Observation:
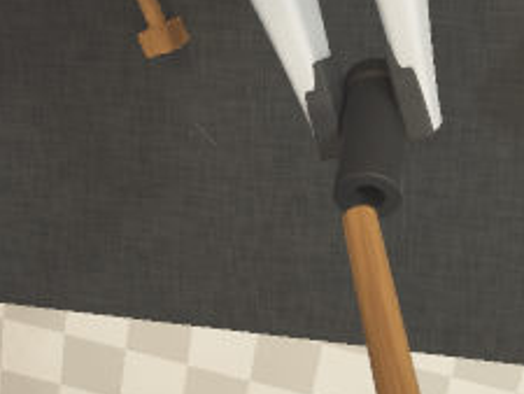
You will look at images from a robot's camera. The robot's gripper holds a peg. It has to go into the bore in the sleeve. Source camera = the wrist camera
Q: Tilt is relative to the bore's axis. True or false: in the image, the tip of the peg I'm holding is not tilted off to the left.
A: False
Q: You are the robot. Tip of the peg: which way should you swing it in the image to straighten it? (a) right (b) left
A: a
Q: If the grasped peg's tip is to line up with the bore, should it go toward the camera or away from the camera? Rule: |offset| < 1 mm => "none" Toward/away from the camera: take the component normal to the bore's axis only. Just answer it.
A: Away
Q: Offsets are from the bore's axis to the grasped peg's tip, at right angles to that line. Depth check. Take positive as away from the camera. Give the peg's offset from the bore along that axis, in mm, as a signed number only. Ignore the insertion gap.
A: -4
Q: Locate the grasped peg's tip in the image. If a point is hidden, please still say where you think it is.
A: (359, 216)
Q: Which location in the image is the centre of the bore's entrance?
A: (367, 198)
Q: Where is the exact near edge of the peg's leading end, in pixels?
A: (360, 204)
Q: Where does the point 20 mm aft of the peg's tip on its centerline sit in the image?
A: (378, 303)
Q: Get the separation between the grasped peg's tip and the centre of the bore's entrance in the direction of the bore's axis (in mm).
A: 8
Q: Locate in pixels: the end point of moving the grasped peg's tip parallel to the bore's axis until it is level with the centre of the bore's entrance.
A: (362, 185)
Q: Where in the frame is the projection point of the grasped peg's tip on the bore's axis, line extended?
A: (364, 228)
